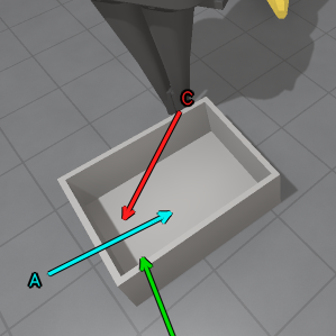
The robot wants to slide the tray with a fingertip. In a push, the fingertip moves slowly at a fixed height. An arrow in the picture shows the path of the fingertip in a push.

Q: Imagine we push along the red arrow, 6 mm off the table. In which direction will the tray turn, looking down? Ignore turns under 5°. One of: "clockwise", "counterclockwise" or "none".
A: counterclockwise
